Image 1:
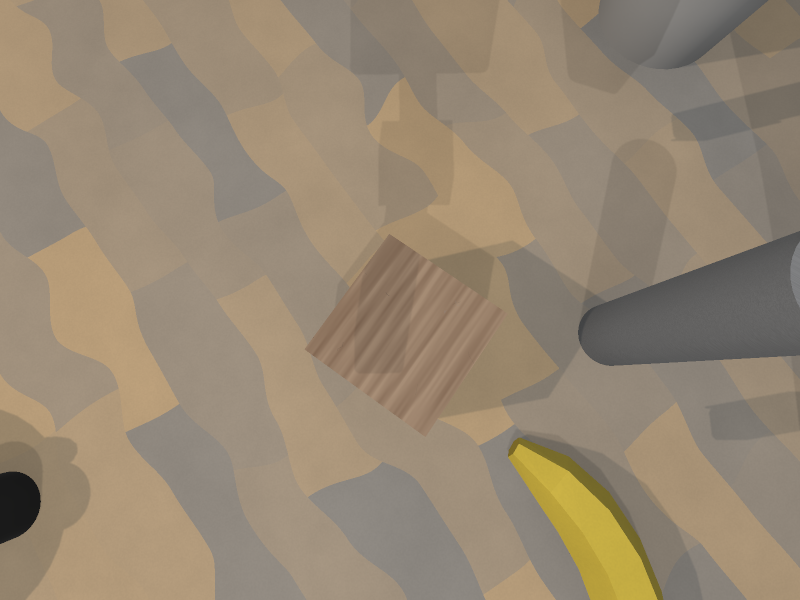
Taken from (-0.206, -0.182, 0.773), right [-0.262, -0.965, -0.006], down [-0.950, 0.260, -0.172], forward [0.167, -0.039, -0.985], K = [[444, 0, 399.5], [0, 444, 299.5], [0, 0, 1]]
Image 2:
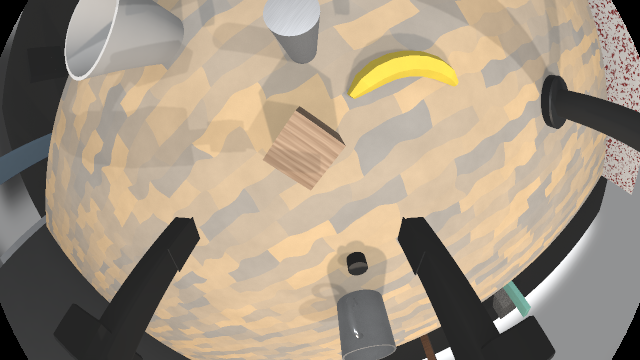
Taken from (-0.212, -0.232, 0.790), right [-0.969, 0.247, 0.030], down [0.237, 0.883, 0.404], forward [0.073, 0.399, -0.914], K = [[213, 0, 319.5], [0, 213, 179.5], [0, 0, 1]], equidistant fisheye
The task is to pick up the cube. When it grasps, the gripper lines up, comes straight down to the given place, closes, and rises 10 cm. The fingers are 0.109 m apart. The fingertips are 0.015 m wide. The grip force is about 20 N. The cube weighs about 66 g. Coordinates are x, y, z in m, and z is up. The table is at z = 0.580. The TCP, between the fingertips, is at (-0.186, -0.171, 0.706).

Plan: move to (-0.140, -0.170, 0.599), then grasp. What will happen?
A finger hits the cube on the way in.

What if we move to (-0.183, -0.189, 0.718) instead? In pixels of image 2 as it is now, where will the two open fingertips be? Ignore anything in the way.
(165, 213) and (401, 215)

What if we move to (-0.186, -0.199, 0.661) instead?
(208, 154) and (371, 151)
